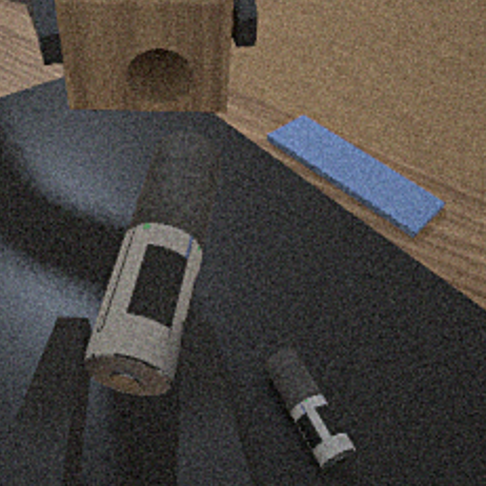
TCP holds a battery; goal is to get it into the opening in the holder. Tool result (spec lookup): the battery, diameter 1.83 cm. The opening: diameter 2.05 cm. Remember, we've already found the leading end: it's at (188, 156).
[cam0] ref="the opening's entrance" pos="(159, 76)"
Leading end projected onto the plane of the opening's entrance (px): (190, 88)
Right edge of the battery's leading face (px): (222, 162)
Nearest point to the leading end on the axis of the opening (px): (154, 144)
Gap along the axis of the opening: 29.8 mm

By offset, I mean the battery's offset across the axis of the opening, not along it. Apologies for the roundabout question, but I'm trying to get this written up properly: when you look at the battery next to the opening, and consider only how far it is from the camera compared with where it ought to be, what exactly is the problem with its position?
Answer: It's too far from the camera

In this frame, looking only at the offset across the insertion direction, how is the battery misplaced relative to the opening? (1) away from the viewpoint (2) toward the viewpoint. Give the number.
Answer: 1

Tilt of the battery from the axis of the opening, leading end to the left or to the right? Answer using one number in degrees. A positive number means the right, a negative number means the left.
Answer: 10
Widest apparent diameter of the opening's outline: 68 px
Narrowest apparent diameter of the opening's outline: 54 px
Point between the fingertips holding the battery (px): (136, 329)

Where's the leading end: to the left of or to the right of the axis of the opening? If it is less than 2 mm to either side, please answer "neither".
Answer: Right
